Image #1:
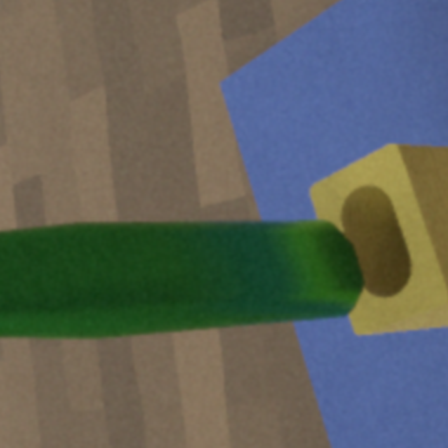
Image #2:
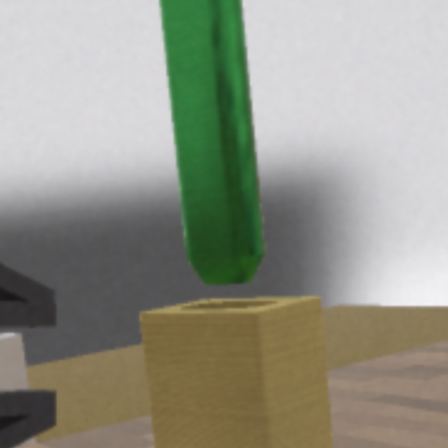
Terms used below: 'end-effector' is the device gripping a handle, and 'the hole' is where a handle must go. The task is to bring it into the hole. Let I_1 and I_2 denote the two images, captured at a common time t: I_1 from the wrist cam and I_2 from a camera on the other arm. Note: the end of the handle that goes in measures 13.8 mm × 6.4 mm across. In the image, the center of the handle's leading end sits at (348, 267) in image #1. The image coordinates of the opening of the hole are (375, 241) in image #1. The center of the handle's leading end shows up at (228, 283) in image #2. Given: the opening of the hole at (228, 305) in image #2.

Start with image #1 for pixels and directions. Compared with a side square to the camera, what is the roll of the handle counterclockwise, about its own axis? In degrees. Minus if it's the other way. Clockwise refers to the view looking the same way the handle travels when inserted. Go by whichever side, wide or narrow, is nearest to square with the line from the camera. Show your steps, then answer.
Across its leading end, its midline runs from (339, 239) to (356, 296)
Square to the camera, that would run from (347, 237) to (349, 297)
So it's rolled about 17° counterclockwise
Answer: 17
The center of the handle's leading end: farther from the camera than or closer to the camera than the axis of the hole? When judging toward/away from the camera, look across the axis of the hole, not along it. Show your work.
Image #1: leading end at (348, 267), hole at (375, 241)
Image #2: leading end at (228, 283), hole at (228, 305)
Let g be the gap along the axis, d the offset away from image #1's camera, and s the offset downward in image #1
s ≈ 3.5 mm
In image #1 it looks 3.5 mm out along the axis: 0.58 g + 0.82 d - 0.02 s = 3.5
In image #2 it looks 3.3 mm out along the axis: 1.0 g + 0.05 d + 0.08 s = 3.3
Solving: g = 2.9 mm, d = 2.3 mm
Answer: Farther
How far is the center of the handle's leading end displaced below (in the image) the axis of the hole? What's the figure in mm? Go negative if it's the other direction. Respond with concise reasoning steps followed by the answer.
Leading end at (348, 267), hole at (375, 241)
Gap along the axis ≈ 2.9 mm
Pushed straight in, it lands at (361, 267)
Its miss has a component of 25.5 px down in the image
Scale that way ≈ 7.22 px/mm
Offset = 25.5 / 7.22 = 3.5 mm
Answer: 3.5
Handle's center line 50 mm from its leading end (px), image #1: (70, 281)
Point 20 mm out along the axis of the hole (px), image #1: (279, 243)
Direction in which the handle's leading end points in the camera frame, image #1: [0.82, -0.05, 0.58]
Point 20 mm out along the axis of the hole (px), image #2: (214, 166)
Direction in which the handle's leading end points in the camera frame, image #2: [0.11, 0.98, 0.15]
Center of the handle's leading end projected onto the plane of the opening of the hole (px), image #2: (229, 302)
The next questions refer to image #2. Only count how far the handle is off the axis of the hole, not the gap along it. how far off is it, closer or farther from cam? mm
farther, 4.2 mm
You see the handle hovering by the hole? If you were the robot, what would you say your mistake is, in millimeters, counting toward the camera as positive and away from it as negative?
-4.2 mm
